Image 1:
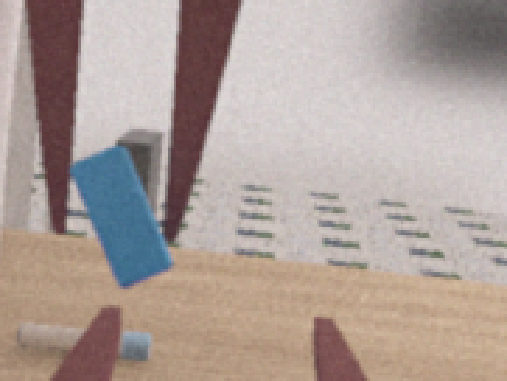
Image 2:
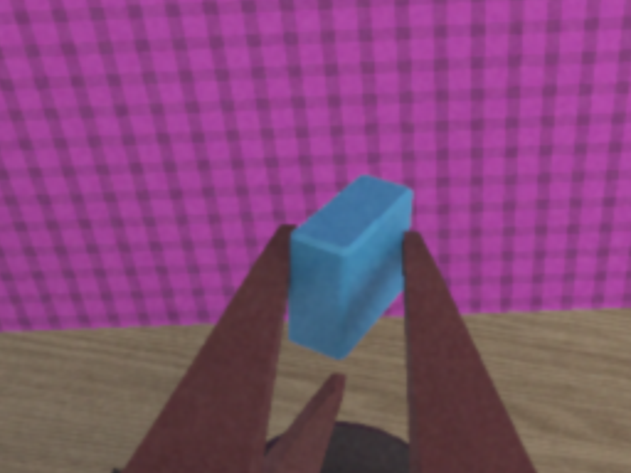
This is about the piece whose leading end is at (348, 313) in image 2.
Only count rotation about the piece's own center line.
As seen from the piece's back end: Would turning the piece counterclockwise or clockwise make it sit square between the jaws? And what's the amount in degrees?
27° counterclockwise

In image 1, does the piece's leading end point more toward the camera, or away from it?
Toward
